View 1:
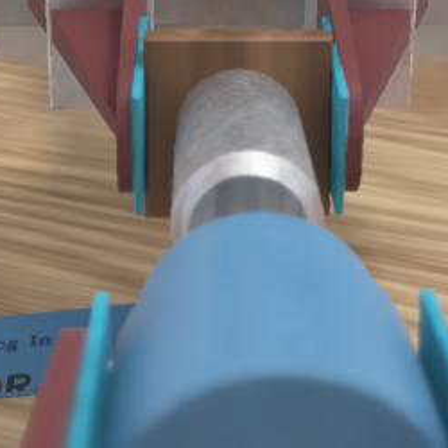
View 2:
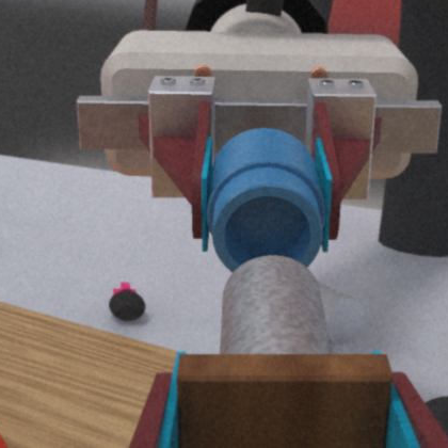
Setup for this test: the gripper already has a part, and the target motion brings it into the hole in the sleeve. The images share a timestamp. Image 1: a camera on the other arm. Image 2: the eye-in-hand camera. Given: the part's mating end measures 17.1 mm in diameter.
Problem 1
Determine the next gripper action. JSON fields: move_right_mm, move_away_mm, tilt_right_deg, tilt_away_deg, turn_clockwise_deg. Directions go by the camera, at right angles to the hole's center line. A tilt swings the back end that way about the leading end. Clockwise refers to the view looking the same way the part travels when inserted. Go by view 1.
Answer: {"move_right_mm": 0.0, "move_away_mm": 0.0, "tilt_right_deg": 0, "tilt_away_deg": 0, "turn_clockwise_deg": 0}
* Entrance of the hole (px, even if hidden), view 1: [258, 327]
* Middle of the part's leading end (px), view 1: [248, 231]
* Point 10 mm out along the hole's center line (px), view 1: [253, 280]
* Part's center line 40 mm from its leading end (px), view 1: [237, 119]
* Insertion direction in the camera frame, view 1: [0.04, 0.18, -0.98]
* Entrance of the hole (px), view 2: [267, 235]
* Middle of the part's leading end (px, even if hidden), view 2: [271, 293]
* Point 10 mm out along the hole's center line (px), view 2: [269, 259]
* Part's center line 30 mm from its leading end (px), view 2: [278, 405]
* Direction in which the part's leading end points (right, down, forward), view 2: [-0.04, -0.36, 0.93]
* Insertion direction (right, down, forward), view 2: [-0.04, -0.36, 0.93]
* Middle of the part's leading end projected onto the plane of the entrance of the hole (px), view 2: [267, 235]
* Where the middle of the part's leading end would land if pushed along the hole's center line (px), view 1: [258, 327]
